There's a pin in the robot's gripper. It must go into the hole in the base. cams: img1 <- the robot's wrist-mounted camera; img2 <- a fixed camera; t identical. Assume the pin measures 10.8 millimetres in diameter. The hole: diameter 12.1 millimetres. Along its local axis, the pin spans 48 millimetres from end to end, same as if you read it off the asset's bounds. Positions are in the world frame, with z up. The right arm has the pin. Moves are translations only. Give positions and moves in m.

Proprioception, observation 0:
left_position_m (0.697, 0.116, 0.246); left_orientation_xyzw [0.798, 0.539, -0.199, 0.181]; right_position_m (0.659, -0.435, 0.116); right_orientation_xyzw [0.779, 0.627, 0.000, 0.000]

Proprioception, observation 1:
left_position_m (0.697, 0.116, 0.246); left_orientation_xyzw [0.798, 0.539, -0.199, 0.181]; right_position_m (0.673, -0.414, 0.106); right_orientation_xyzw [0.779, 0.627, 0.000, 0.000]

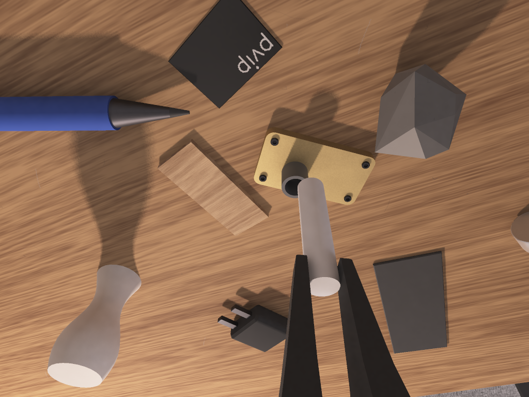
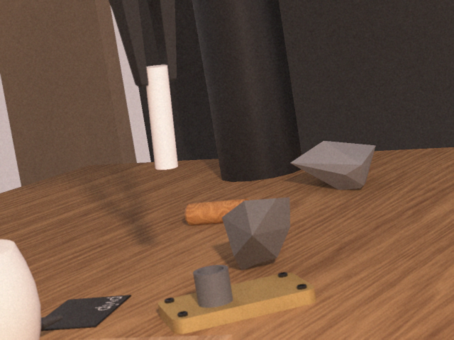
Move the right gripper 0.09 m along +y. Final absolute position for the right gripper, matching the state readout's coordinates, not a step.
(0.673, -0.324, 0.106)
